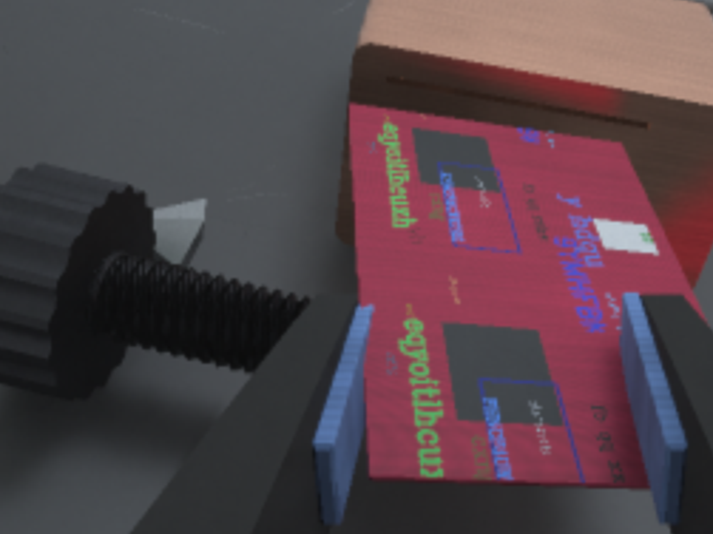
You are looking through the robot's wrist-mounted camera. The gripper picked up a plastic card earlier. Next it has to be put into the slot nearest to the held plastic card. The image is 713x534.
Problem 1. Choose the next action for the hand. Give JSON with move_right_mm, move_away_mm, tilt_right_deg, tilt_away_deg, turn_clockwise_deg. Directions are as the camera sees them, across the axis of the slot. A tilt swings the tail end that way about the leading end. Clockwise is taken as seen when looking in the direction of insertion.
{"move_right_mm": 6.2, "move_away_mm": 1.1, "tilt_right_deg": -9, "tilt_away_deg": -2, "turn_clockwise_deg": -3}
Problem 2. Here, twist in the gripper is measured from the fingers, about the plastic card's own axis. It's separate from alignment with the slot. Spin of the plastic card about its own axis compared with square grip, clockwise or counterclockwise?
clockwise
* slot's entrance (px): (521, 103)
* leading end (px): (489, 125)
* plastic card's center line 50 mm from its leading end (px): (537, 294)
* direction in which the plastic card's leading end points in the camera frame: [-0.15, -0.65, 0.74]
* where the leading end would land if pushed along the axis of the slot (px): (490, 98)
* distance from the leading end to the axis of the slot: 6 mm
